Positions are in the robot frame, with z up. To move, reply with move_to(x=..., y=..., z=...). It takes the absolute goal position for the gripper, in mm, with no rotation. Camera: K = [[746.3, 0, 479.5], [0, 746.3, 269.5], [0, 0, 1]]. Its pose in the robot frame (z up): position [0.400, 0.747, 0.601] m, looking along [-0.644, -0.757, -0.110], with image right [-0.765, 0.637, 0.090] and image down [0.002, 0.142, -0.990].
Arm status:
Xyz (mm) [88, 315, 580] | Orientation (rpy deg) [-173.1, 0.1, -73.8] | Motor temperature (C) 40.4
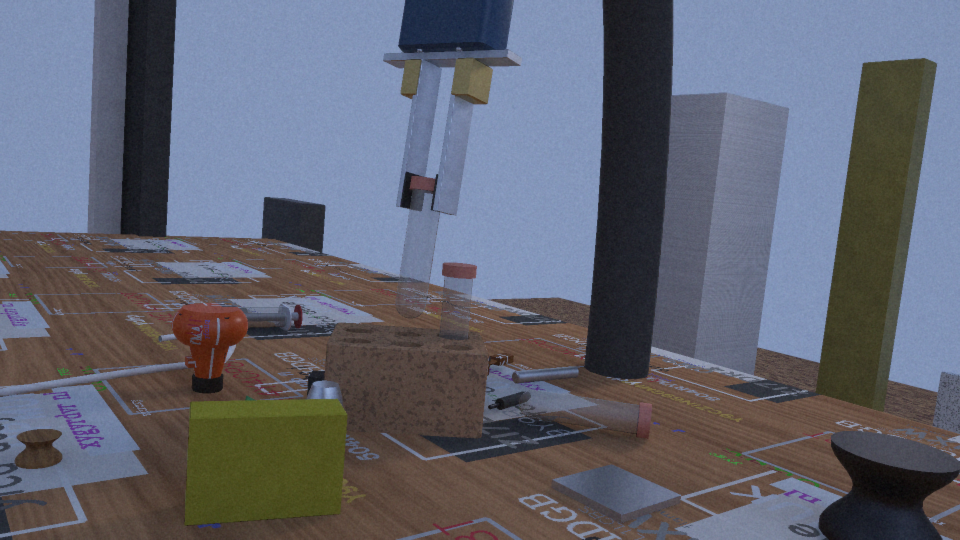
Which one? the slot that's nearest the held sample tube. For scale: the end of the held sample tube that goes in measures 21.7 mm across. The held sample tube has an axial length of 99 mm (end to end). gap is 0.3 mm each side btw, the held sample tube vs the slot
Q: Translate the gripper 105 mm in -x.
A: move_to(x=-17, y=315, z=580)
